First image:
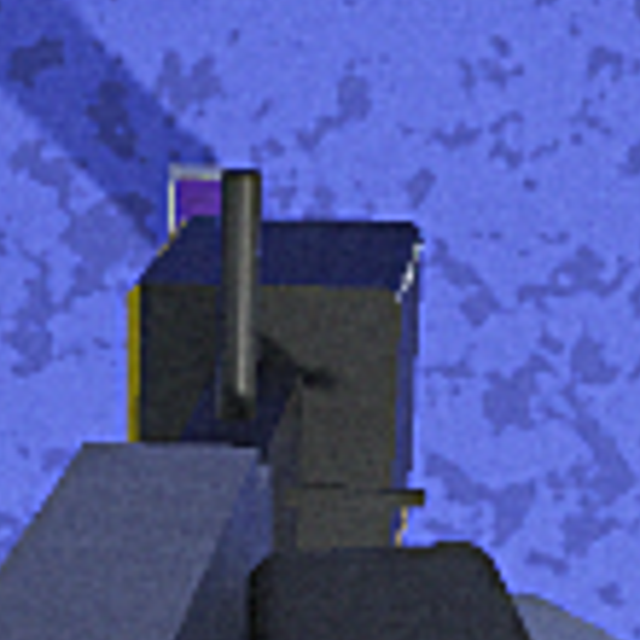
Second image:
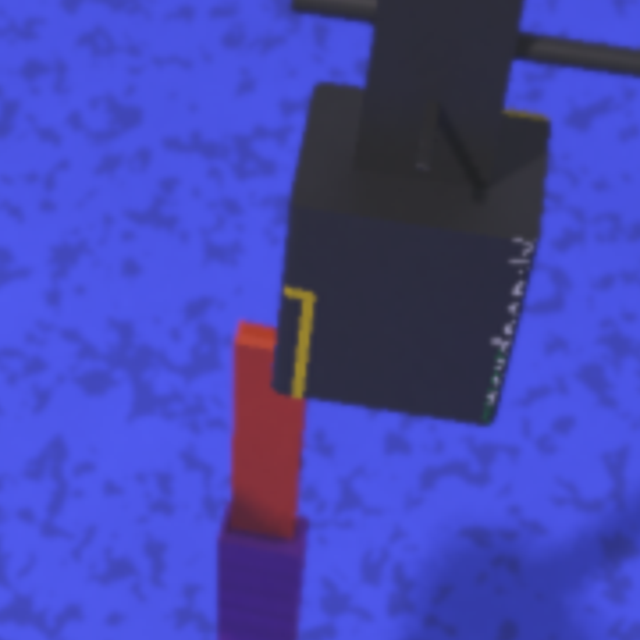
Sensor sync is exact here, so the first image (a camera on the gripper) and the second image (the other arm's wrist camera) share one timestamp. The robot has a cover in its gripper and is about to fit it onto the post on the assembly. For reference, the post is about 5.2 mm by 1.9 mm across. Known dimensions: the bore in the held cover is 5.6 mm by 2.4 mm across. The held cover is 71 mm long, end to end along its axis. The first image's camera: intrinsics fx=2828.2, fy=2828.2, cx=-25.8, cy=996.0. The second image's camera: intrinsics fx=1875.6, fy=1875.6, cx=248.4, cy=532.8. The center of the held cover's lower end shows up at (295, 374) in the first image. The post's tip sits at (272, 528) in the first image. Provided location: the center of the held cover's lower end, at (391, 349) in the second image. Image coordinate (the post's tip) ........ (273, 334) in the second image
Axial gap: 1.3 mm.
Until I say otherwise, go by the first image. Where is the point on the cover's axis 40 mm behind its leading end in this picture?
(187, 619)
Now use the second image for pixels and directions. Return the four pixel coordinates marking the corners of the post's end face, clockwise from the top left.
(245, 322), (305, 334), (302, 345), (242, 334)
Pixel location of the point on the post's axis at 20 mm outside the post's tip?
(283, 143)
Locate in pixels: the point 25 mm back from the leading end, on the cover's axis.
(442, 47)
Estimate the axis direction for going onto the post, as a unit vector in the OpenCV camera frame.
[-0.02, 0.47, 0.88]
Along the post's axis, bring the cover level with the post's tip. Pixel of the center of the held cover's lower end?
(389, 360)
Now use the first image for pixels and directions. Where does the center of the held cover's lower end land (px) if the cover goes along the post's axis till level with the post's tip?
(292, 368)
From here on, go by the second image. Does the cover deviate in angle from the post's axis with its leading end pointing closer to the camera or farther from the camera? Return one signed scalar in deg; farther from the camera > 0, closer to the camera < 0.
-9.9
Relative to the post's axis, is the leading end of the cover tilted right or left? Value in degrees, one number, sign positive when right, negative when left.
-1.2
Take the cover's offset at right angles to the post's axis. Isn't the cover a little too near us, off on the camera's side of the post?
Yes
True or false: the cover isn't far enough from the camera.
True
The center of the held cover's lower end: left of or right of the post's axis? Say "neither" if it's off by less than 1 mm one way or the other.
right
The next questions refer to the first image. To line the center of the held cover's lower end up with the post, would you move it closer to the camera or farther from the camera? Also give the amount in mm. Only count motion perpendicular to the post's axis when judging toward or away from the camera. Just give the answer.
farther, 7.5 mm
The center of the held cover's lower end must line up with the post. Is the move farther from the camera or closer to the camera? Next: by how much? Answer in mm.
farther, 7.5 mm
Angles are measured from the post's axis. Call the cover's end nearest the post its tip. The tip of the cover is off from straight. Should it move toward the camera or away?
toward
